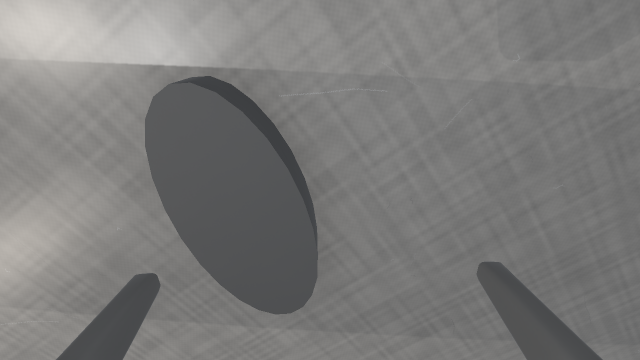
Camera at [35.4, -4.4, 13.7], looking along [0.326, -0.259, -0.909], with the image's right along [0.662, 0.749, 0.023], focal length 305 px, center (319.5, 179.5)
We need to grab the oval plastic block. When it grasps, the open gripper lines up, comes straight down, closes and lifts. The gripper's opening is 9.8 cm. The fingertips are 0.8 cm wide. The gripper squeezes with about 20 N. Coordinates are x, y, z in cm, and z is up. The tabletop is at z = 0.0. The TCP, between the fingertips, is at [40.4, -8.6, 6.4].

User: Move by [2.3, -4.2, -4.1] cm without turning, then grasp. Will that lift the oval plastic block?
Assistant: No

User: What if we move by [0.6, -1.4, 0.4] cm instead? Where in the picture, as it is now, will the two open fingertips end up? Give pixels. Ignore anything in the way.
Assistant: [140, 323] and [453, 312]

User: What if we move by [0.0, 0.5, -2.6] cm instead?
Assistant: [198, 225] and [455, 216]

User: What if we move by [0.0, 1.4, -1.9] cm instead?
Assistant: [208, 221] and [485, 212]

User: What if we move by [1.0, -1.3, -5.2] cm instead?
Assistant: [207, 229] and [410, 223]
